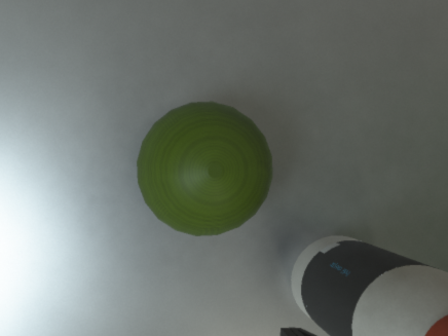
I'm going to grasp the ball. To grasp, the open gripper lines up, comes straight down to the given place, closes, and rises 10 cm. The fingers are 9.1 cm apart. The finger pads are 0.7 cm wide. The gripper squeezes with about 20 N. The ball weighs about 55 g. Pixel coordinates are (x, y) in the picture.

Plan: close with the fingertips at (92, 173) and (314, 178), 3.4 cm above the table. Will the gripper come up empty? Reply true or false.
false
